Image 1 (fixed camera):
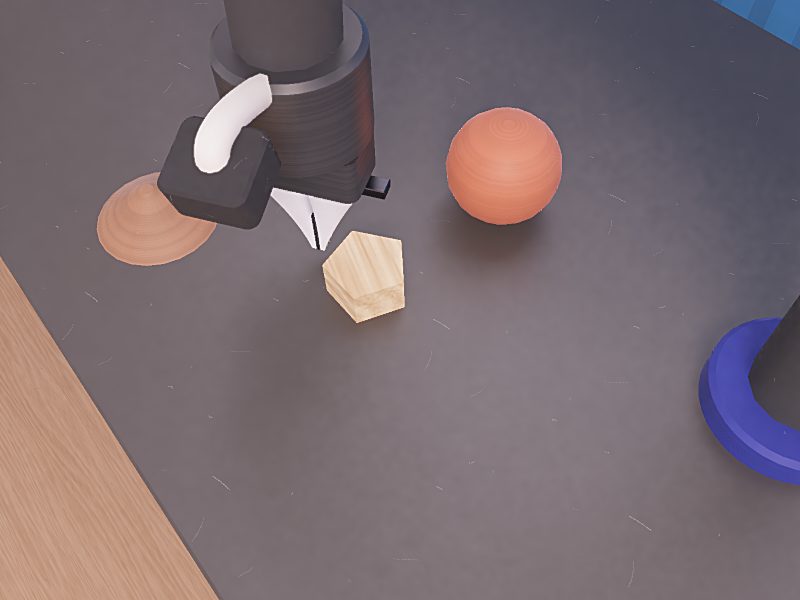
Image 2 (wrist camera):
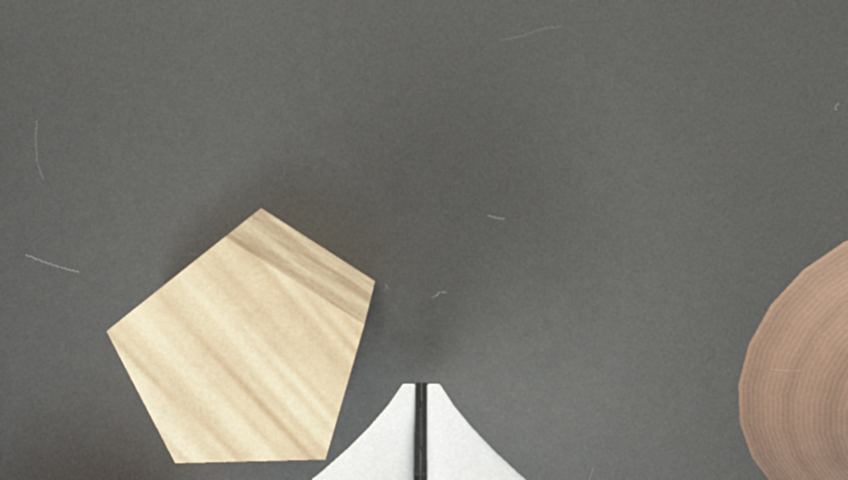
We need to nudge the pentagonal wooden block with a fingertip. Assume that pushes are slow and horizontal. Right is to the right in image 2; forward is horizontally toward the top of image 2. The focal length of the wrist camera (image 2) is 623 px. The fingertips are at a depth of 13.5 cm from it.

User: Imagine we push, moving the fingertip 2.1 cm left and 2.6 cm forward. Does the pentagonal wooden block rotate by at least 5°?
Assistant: Yes
